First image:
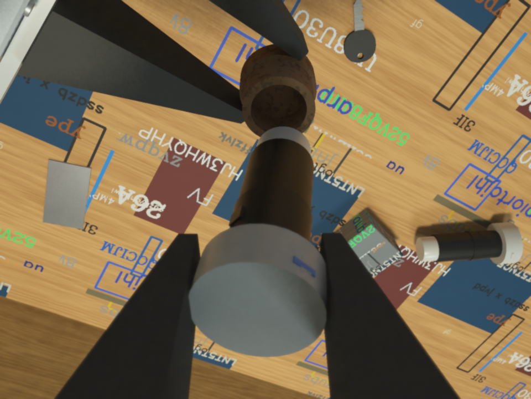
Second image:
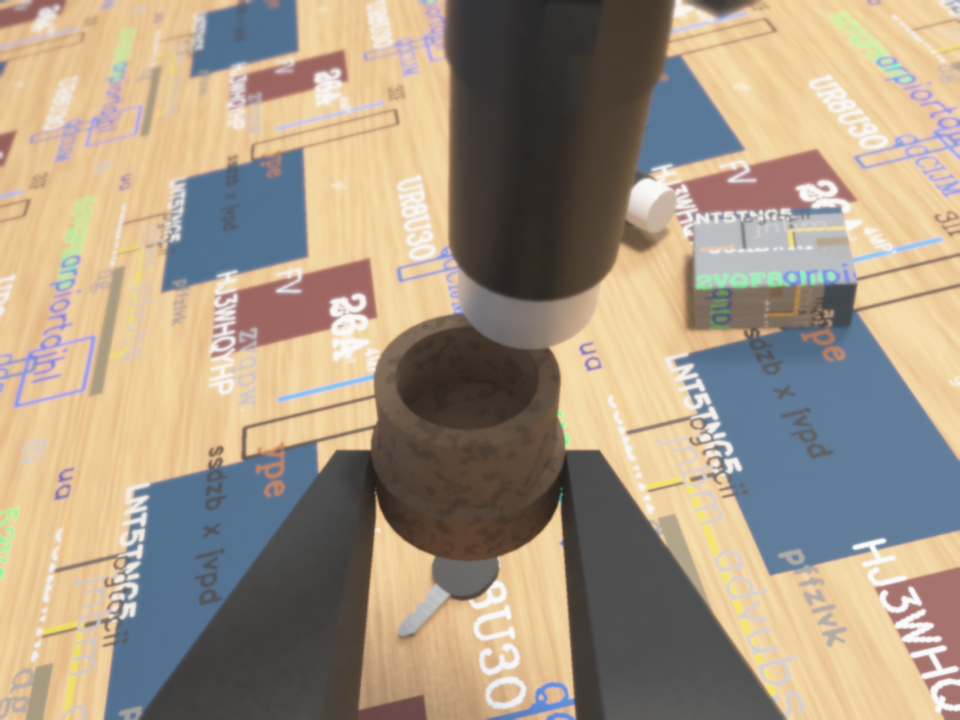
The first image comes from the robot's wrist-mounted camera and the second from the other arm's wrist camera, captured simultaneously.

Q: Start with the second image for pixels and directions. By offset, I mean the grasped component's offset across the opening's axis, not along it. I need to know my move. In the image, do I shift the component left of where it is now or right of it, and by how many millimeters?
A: Left of it, 7.8 mm
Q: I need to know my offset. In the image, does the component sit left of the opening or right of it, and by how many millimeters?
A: Right of it, 7.8 mm
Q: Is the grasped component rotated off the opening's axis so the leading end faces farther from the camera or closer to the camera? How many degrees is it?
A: farther, 7°
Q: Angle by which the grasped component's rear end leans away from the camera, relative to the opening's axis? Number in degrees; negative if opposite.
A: -7
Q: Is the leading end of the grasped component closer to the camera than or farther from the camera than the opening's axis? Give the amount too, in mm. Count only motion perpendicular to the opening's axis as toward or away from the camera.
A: farther, 9.4 mm
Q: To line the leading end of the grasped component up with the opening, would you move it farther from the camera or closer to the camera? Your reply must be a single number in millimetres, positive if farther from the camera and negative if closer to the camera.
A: -9.4
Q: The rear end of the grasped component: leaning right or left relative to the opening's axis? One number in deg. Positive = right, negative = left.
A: +2
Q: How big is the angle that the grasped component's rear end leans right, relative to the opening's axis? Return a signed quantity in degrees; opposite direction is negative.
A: +2
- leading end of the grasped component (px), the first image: (283, 149)
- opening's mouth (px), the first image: (278, 110)
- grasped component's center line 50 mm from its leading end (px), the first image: (267, 245)
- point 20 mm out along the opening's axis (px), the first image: (280, 142)
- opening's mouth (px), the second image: (467, 375)
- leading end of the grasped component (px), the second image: (526, 297)
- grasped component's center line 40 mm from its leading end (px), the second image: (556, 32)
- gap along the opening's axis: 5.8 mm
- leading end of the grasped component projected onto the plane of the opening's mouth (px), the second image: (525, 328)
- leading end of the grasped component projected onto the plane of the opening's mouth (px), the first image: (283, 140)
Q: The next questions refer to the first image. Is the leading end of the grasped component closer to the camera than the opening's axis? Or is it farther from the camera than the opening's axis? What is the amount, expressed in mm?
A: farther, 12.2 mm
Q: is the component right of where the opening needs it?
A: yes
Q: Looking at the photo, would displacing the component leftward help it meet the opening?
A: Yes
